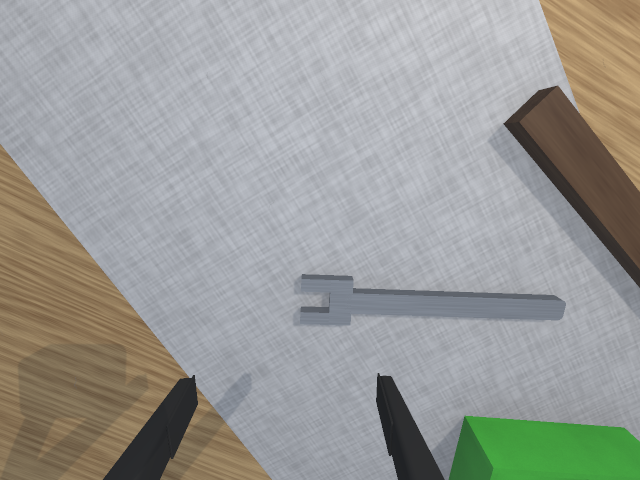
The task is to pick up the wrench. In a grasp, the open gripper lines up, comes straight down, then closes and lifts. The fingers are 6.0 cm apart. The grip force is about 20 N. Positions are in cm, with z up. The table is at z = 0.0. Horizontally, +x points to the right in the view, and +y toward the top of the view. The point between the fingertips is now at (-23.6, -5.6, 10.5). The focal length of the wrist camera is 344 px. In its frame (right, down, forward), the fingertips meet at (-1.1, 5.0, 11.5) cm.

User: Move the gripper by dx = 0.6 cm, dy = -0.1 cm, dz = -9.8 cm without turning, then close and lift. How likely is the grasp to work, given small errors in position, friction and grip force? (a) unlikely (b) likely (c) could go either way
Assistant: c

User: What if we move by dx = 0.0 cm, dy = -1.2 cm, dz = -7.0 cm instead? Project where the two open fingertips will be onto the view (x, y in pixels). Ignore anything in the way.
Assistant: (242, 319) and (353, 318)

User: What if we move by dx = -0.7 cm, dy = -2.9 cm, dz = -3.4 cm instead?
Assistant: (212, 392) and (345, 390)

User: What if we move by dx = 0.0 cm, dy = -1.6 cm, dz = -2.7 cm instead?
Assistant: (222, 379) and (364, 378)

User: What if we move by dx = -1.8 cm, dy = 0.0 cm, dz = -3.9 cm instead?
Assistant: (186, 329) and (321, 327)

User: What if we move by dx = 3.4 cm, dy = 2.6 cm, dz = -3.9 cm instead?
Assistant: (302, 272) and (443, 271)

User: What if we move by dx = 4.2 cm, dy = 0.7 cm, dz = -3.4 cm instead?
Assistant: (322, 319) and (463, 318)

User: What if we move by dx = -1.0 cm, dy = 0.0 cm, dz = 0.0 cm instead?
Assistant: (166, 390) and (346, 388)

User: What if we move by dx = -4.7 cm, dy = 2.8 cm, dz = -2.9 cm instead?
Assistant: (92, 279) and (246, 277)
